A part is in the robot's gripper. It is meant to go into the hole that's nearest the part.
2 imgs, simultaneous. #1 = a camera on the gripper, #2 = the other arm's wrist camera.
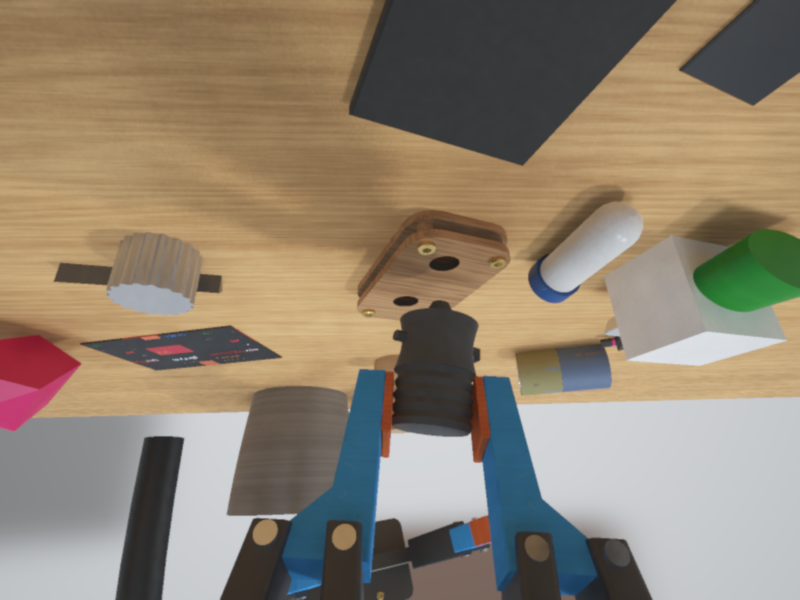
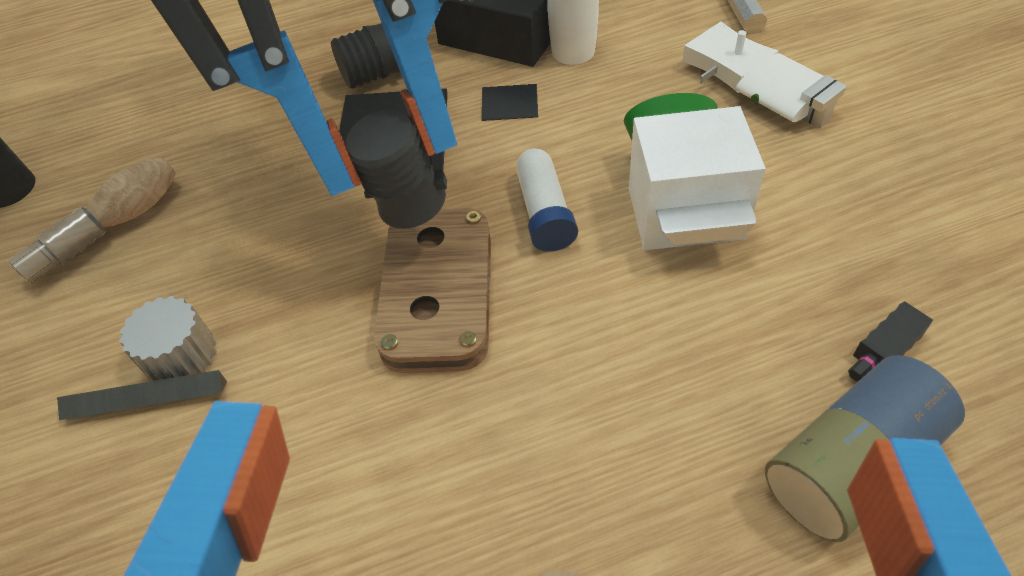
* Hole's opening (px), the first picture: (444, 263)
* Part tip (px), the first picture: (440, 303)
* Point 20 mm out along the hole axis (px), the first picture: (449, 321)
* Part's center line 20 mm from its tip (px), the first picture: (435, 367)
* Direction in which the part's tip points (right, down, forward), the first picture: [0.11, -0.90, 0.42]
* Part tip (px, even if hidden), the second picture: (417, 212)
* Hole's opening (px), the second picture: (430, 237)
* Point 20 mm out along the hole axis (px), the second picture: (421, 198)
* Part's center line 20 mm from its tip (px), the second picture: (398, 173)
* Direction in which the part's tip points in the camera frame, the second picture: [0.21, 0.54, 0.82]
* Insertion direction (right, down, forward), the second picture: [0.07, 0.60, 0.80]
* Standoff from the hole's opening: 13.9 mm
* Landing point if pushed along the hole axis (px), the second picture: (424, 239)
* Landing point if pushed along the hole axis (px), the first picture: (437, 264)

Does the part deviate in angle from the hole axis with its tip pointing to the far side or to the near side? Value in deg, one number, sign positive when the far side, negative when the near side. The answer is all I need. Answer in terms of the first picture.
+1

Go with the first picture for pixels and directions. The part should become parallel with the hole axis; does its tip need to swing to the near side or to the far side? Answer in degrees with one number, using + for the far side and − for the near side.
-1

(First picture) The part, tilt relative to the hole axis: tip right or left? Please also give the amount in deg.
9 deg right

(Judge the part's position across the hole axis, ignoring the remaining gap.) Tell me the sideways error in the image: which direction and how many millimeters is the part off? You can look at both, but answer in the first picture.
Left, 2.3 mm

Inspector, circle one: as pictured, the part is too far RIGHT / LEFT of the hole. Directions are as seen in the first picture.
Left
